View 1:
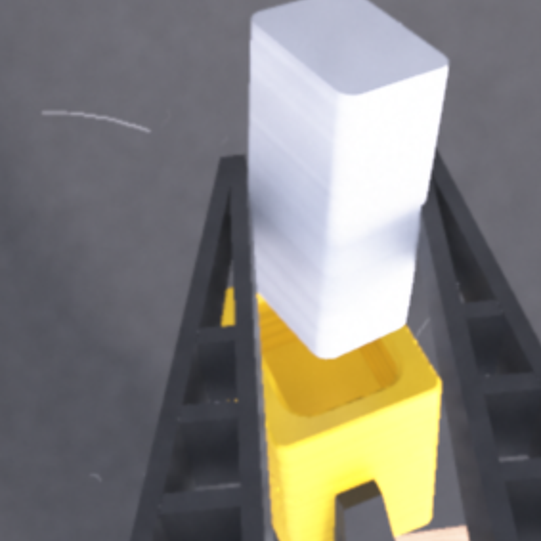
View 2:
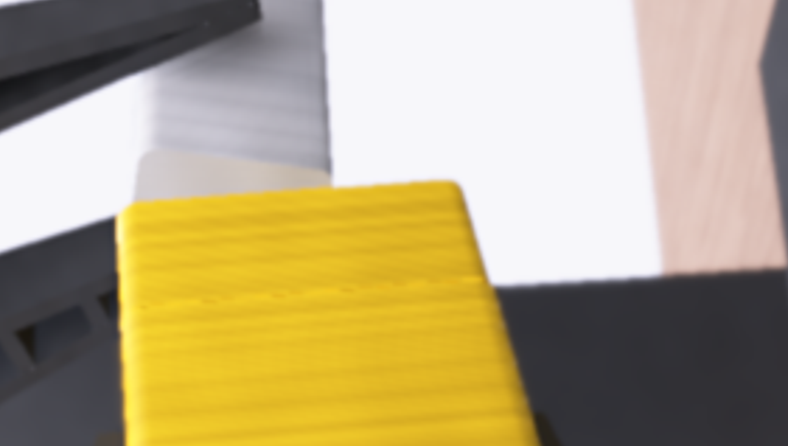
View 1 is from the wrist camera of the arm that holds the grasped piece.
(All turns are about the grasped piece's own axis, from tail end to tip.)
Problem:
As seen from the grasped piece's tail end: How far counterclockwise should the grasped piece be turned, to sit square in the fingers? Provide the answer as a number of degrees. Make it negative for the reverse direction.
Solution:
-30

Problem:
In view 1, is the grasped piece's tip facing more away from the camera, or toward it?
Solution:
Away

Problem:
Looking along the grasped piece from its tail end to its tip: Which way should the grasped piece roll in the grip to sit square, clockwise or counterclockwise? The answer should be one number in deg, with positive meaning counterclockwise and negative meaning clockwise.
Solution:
-30

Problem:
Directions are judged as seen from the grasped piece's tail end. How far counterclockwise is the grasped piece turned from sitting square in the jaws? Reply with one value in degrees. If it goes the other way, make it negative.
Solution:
30
